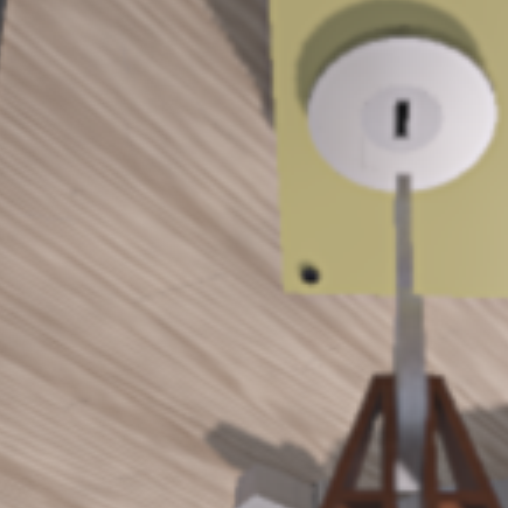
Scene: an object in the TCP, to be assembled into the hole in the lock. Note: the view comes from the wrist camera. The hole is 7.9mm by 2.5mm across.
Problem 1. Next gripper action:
It's lined up and straight, so slide it straight in.
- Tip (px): [402, 178]
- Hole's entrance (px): [401, 119]
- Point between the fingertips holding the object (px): [406, 385]
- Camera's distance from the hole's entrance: 19.7 cm
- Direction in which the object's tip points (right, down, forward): [0.01, -0.81, 0.59]
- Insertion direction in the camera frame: [0.01, -0.81, 0.59]
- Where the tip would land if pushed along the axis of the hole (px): [401, 120]
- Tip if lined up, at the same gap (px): [402, 177]
